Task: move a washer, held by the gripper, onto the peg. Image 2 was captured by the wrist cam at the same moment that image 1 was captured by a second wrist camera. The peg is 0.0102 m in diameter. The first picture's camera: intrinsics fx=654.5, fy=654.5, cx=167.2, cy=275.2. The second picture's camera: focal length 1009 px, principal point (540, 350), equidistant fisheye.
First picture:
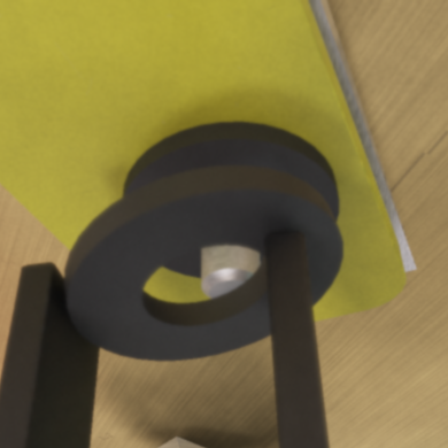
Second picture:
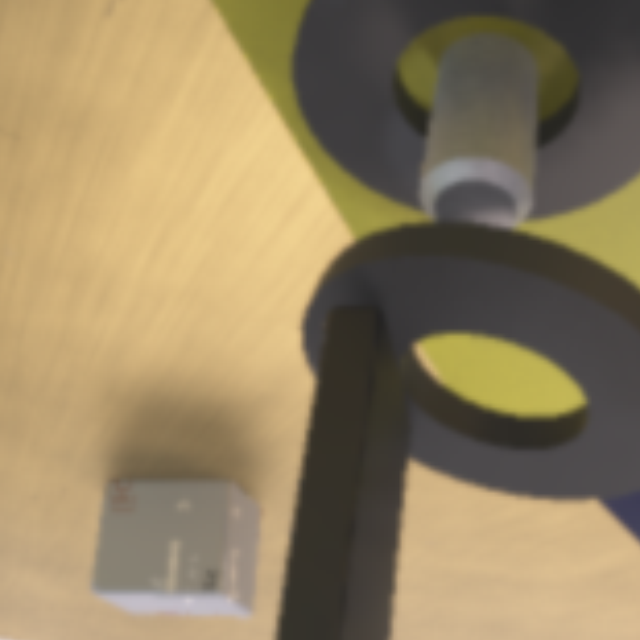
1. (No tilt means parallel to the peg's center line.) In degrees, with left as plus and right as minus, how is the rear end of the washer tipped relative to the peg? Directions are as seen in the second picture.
+12°

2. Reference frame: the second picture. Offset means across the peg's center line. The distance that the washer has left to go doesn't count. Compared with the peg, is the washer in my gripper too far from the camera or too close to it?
It's too far from the camera.

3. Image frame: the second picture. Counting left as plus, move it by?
3.8 mm

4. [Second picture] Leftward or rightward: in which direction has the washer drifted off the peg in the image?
Rightward
